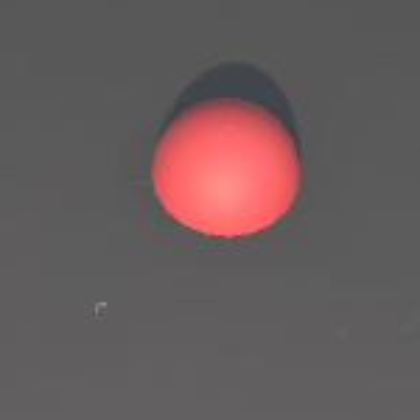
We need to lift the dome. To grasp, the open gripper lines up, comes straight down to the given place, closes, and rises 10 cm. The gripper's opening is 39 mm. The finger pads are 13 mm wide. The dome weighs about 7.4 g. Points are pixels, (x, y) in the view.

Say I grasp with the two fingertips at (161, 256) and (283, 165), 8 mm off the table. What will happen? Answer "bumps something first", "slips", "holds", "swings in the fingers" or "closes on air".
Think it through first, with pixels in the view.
Way in: a finger hits the dome at (268, 129).
Answer: bumps something first
